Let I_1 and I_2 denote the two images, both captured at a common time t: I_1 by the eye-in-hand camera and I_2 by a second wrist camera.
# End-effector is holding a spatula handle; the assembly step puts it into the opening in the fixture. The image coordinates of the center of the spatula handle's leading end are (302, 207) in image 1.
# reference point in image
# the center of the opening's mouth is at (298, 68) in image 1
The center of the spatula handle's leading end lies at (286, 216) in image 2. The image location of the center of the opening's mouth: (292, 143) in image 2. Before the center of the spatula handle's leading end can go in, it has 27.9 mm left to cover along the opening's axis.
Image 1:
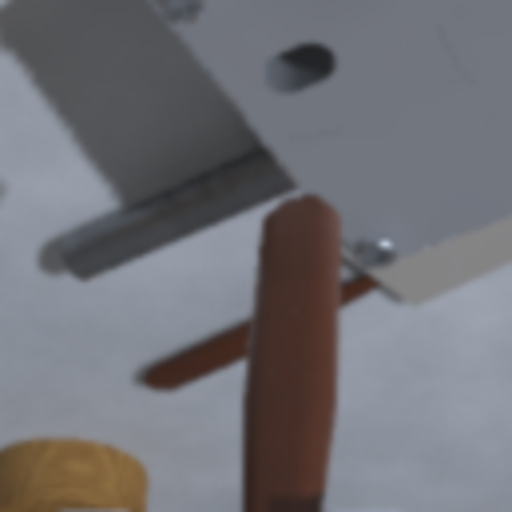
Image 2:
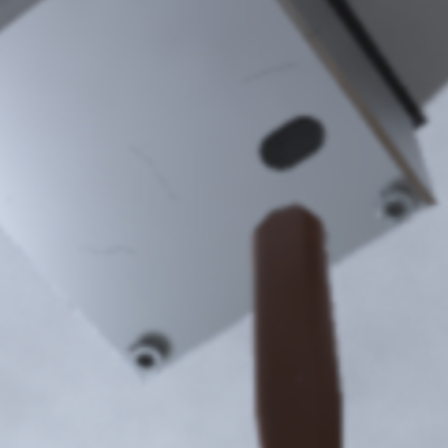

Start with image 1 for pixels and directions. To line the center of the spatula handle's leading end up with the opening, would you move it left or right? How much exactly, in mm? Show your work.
Leading end at (302, 207), opening at (298, 68)
Gap along the axis ≈ 27.9 mm
Pushed straight in, it lands at (309, 79)
Its miss has a component of 11.9 px right
Scale that way ≈ 6.68 px/mm
Offset = 11.9 / 6.68 = 1.8 mm
Answer: 1.8 mm left

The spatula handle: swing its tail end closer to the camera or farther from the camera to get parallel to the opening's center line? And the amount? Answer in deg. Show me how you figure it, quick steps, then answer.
If it were straight, the spatula handle would be seen about 43° from end-on
It's seen about 35° from end-on
Its tail end leans 43 - 35 = 8° closer to the camera, so its leading end points farther from the camera
Answer: 8° farther

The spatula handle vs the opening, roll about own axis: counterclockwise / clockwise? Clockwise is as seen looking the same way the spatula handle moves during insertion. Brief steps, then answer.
Across its leading end, its midline runs from (279, 211) to (325, 203)
Matched to the opening, that would run from (282, 216) to (322, 197)
So it's rolled about 17° clockwise
Answer: clockwise
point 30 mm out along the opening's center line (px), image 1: (288, 206)
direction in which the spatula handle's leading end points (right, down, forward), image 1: [0.08, -0.53, 0.85]
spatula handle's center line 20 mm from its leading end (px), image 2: (292, 312)
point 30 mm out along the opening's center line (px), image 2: (300, 235)
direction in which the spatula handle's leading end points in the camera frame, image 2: [-0.08, -0.56, 0.82]
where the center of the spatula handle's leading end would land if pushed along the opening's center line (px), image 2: (281, 133)

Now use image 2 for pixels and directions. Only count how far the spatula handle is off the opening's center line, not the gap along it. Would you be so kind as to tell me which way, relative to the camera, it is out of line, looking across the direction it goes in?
Toward the camera

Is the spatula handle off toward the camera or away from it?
toward
